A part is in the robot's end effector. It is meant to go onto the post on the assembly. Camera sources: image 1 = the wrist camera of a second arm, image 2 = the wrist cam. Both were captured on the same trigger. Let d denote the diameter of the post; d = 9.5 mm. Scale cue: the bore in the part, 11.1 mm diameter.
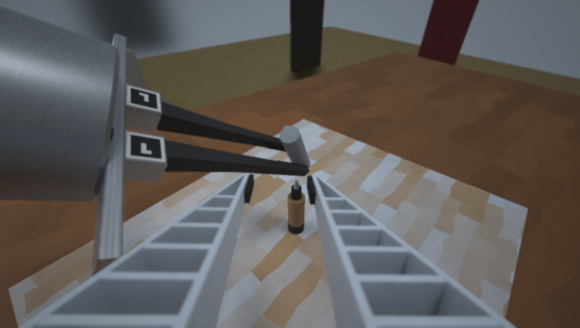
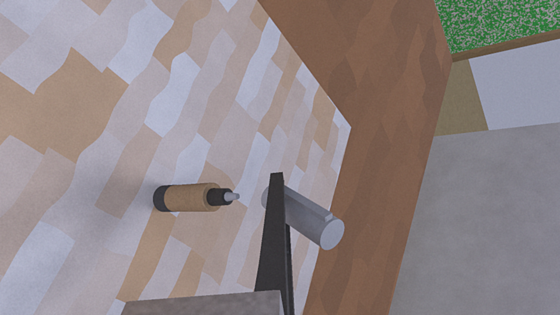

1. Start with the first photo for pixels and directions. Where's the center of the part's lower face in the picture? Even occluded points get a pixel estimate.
[301, 164]

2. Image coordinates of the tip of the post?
[296, 181]

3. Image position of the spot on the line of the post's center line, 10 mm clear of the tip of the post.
[296, 171]

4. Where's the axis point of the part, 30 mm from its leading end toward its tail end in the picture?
[293, 142]

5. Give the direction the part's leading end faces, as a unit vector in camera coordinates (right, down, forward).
[0.24, 0.49, 0.84]

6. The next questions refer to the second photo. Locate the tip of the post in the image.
[237, 196]

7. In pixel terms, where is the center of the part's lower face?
[272, 196]

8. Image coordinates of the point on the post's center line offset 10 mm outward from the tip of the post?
[252, 195]

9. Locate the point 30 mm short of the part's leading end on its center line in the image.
[315, 224]

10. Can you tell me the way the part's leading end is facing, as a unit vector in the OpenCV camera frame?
[-0.62, -0.32, 0.72]

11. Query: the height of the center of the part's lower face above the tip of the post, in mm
19 mm

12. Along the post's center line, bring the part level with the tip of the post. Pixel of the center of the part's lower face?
[243, 196]

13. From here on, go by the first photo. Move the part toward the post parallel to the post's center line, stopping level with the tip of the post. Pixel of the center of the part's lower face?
[301, 182]

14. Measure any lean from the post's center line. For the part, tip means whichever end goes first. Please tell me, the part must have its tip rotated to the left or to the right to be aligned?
To the left.

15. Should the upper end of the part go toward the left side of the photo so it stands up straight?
No

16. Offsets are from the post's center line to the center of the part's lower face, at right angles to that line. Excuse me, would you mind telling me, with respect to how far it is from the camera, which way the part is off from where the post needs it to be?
Too near the camera

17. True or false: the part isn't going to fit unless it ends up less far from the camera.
False

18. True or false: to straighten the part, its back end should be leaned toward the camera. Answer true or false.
false

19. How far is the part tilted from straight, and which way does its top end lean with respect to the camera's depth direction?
22 degrees, top end toward the camera

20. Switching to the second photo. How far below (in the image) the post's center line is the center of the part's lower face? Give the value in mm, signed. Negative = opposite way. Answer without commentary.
0

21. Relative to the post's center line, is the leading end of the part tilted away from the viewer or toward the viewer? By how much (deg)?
Away, 10°

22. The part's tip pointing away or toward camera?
away
